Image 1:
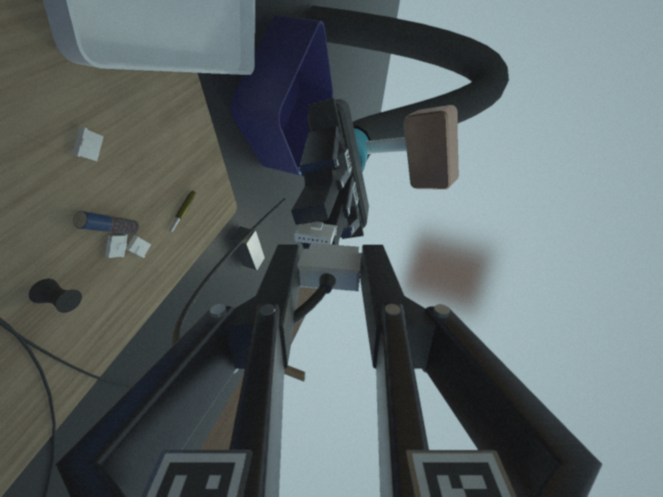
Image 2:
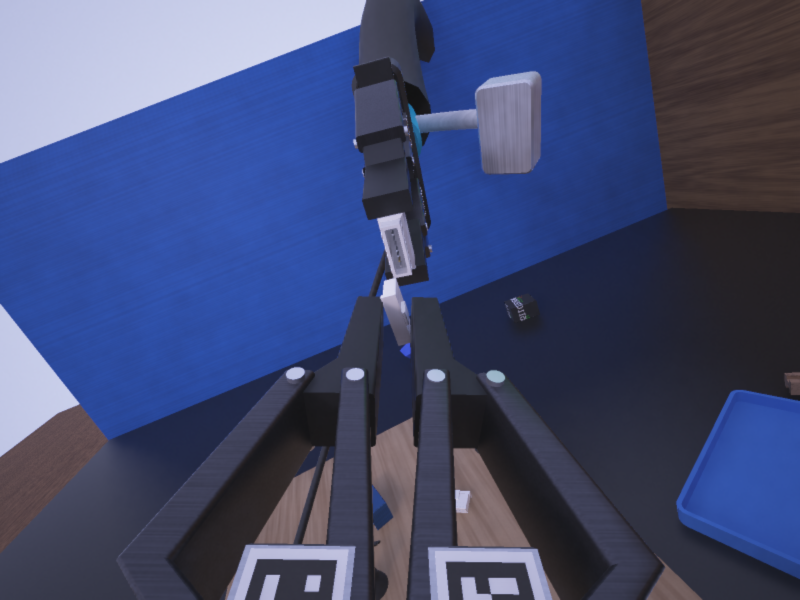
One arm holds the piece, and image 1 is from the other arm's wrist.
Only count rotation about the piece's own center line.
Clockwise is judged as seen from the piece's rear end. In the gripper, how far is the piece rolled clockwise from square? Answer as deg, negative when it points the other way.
-17.8

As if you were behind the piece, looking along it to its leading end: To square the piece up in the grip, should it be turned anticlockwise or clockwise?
clockwise

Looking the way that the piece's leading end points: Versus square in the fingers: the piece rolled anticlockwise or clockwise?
anticlockwise

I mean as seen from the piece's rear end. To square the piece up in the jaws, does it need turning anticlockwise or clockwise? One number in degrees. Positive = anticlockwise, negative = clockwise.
-17.8
